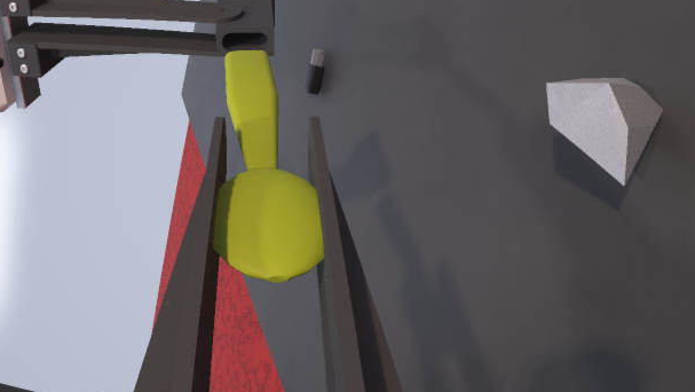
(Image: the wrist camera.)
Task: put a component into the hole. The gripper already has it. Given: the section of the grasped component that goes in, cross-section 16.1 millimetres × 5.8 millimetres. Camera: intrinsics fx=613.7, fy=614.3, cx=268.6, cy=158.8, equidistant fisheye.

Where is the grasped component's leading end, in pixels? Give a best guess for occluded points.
(246, 54)

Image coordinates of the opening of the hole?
(245, 41)

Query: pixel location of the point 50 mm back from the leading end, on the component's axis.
(253, 108)

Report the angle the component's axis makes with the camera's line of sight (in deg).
19.1 degrees

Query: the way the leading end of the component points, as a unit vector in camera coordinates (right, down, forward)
[-0.08, -0.48, 0.87]

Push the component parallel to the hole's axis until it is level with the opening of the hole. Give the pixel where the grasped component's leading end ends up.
(246, 43)

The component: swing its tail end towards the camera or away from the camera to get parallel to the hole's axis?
away

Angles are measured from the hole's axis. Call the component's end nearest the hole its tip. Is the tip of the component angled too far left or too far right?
Too far left

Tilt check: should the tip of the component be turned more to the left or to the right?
right

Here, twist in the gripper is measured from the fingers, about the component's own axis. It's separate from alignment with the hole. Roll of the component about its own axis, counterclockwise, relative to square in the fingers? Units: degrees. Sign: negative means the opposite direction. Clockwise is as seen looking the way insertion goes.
0.2
